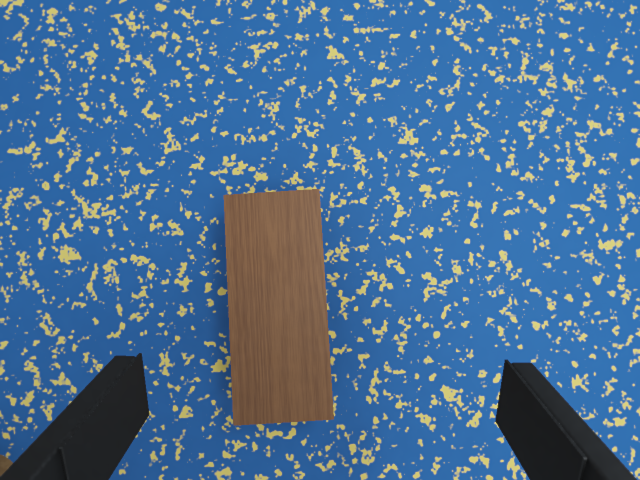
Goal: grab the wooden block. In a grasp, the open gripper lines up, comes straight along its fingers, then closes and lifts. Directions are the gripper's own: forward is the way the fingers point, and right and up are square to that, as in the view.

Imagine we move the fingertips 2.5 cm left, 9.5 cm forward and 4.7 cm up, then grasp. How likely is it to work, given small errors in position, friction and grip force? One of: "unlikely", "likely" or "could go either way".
could go either way

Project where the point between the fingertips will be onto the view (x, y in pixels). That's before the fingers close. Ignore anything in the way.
(275, 191)
